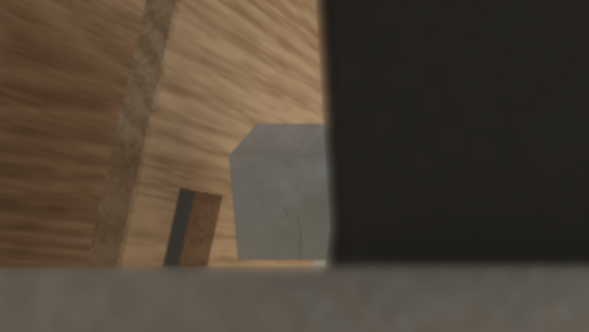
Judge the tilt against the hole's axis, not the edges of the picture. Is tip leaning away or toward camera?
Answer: toward

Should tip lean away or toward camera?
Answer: away

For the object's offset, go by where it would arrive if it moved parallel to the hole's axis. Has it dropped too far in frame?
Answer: No

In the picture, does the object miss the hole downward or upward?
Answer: It misses upward in the picture.

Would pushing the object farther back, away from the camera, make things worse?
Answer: No

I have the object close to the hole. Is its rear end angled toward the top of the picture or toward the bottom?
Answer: Top

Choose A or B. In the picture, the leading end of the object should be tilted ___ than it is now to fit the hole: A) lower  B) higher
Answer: B

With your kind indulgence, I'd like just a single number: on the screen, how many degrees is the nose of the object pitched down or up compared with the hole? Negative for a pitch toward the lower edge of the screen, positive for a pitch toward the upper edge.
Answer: -11°
